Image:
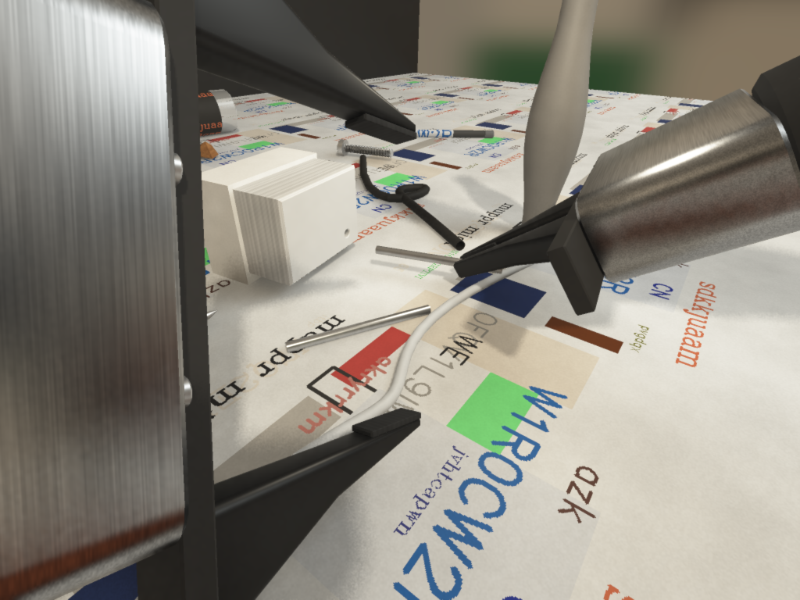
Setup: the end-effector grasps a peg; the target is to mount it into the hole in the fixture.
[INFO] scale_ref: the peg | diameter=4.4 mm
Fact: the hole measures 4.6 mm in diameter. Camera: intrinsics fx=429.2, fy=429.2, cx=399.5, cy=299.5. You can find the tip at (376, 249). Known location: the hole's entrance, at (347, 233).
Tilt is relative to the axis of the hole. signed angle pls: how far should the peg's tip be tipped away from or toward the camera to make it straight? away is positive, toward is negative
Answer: +8°

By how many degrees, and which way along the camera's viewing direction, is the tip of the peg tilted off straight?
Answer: 8° toward the camera

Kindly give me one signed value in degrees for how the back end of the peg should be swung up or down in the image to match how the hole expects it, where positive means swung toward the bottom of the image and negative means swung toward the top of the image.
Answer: +5°

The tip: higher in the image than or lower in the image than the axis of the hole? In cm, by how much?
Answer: lower, 0.46 cm

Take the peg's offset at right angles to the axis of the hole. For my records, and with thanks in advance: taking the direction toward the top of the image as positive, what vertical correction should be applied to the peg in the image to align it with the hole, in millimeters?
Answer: +4.6 mm
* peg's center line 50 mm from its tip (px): (470, 264)
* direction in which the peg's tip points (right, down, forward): [-0.95, -0.18, 0.27]
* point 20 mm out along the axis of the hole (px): (378, 241)
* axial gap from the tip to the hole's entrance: 2.13 cm
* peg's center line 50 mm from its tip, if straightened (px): (465, 272)
